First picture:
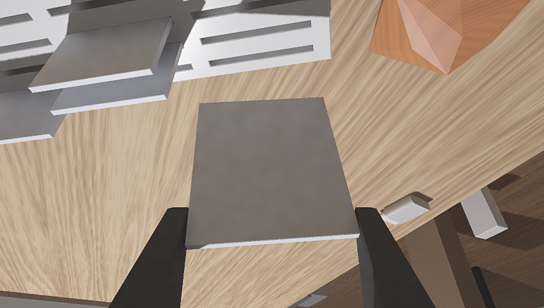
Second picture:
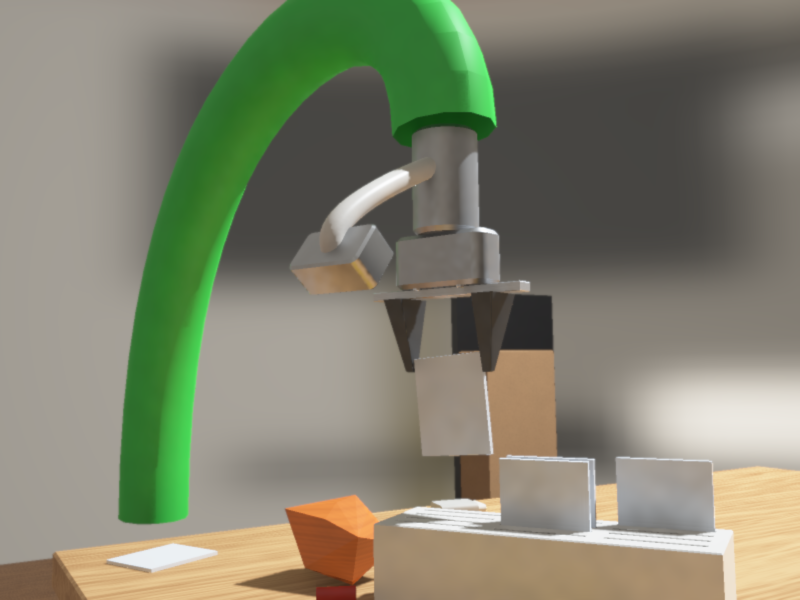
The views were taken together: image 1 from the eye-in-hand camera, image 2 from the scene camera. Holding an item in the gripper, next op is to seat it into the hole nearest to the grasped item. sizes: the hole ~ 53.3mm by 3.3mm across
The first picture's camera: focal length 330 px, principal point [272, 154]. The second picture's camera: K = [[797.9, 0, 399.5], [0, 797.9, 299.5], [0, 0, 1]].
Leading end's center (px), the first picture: [261, 102]
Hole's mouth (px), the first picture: [260, 56]
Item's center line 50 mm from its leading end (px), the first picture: [270, 201]
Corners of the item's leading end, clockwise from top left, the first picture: [199, 102], [323, 96], [322, 101], [200, 107]
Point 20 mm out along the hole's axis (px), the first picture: [259, 81]
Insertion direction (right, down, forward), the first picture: [0.00, -0.77, 0.64]
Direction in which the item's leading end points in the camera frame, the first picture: [-0.08, -0.76, 0.65]
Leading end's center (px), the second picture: [456, 455]
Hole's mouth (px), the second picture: [461, 512]
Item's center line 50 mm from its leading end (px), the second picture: [449, 377]
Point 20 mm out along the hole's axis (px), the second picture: [460, 480]
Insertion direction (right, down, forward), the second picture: [0.02, 1.00, -0.08]
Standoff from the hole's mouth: 36.4 mm
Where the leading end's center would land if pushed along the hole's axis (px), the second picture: [458, 512]
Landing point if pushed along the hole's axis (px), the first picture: [263, 53]
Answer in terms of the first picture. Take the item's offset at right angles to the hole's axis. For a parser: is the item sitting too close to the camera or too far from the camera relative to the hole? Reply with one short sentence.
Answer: It is too close to the camera.
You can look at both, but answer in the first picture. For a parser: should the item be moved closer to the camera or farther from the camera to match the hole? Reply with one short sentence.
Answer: It should be moved farther from the camera.
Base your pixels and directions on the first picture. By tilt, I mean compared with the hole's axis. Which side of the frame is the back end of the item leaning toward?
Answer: Right
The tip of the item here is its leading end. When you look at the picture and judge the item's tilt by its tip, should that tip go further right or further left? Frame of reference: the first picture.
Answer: The tip should go further right.
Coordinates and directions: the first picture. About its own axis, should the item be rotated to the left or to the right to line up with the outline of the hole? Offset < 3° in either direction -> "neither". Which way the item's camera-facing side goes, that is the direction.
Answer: Left
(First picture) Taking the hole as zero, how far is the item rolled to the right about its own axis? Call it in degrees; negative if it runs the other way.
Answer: 10.1
